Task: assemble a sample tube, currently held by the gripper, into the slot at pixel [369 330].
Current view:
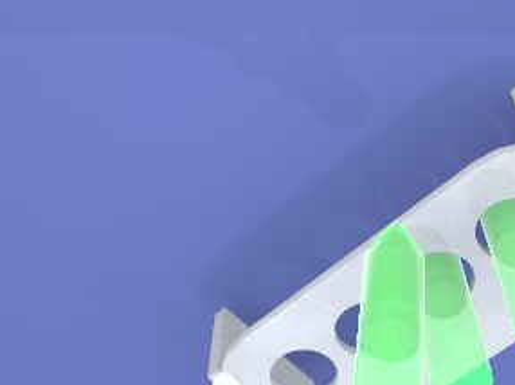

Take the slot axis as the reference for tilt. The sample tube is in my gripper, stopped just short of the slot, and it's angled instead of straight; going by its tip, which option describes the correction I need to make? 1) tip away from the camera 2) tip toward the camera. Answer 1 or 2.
1
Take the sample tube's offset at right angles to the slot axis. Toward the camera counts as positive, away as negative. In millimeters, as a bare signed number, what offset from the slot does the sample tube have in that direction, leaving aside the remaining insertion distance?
26.8
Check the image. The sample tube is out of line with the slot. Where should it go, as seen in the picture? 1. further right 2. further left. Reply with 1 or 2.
2
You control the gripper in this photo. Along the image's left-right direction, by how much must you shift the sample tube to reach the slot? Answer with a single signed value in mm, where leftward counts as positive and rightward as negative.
+7.4 mm
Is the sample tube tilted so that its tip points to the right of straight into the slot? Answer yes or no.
yes
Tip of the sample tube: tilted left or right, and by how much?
Right by 8°
